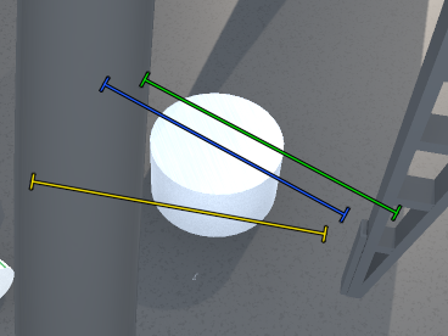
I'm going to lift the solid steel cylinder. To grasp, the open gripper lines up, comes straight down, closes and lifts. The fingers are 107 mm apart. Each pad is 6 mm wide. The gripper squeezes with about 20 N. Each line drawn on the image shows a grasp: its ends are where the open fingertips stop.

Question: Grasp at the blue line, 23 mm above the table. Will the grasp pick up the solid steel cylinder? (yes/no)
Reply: yes
